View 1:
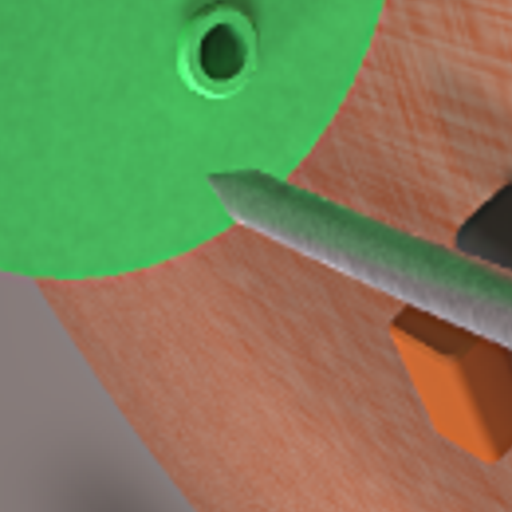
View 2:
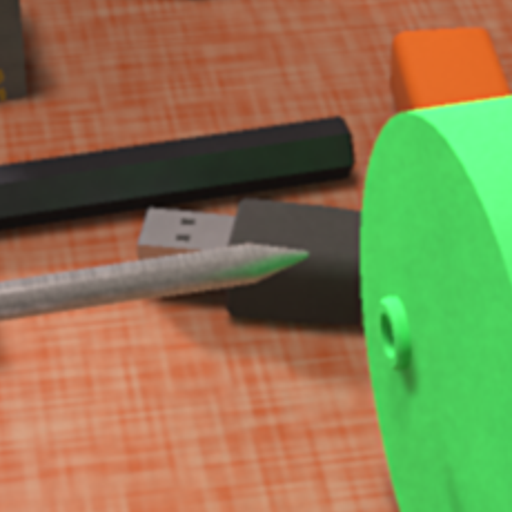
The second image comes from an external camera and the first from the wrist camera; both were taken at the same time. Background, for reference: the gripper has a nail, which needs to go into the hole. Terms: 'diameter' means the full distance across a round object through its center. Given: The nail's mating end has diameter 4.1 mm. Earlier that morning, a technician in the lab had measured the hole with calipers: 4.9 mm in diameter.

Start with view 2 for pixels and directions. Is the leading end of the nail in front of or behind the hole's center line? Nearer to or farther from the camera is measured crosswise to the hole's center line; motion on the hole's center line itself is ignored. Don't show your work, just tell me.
In front
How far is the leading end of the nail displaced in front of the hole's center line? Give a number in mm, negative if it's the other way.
1.4
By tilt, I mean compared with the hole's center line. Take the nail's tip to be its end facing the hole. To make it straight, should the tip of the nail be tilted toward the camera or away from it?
The tip should be tilted 2° away from the camera.
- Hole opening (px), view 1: (223, 51)
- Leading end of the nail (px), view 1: (210, 178)
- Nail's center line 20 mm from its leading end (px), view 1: (351, 241)
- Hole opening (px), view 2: (387, 334)
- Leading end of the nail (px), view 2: (307, 254)
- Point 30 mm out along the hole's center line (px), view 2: (113, 381)
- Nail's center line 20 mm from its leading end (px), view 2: (122, 282)
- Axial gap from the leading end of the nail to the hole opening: 7.5 mm
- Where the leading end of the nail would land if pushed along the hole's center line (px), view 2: (375, 243)
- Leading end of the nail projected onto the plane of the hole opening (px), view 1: (172, 160)
